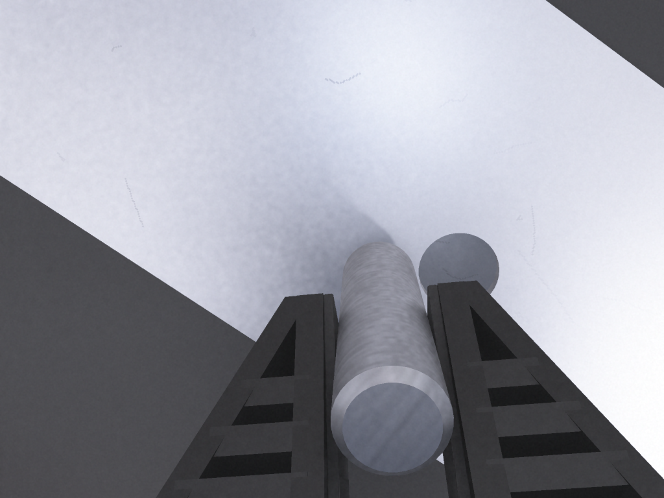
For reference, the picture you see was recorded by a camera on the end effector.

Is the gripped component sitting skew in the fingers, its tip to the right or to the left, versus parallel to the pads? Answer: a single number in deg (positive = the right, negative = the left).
0

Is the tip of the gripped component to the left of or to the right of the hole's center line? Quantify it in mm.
10.5 mm left

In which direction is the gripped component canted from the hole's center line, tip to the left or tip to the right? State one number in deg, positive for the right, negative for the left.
-2

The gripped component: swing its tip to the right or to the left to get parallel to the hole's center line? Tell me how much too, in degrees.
2° right
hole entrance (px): [458, 271]
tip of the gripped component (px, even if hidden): [378, 274]
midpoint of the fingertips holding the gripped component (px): [382, 317]
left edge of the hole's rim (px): [419, 278]
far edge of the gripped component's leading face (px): [383, 301]
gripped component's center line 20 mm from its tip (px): [383, 332]
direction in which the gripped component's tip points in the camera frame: [0.04, -0.26, 0.96]
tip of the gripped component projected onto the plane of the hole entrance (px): [378, 270]
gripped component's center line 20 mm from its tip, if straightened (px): [378, 332]
